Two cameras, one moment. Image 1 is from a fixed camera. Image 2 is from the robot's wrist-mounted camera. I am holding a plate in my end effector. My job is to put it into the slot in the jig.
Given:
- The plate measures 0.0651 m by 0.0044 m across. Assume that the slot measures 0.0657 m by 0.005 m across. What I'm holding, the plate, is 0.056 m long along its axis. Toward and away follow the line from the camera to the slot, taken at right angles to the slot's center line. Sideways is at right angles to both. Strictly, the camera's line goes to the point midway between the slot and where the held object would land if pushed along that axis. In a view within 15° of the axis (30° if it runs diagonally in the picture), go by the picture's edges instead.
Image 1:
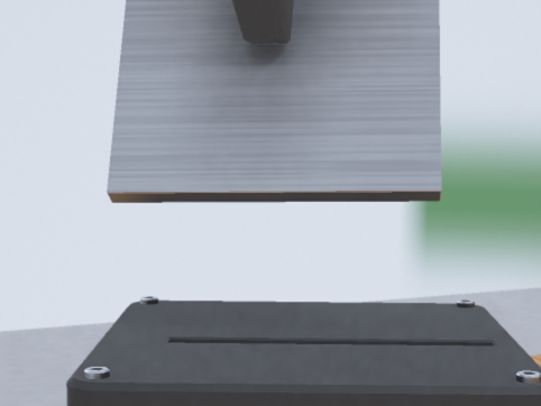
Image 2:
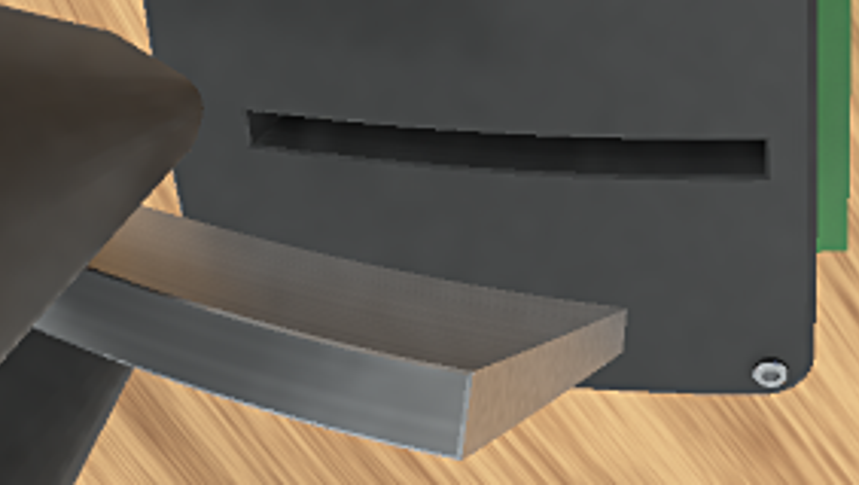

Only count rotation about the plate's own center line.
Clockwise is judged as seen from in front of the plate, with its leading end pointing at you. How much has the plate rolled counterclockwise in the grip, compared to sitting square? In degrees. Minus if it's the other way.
-23
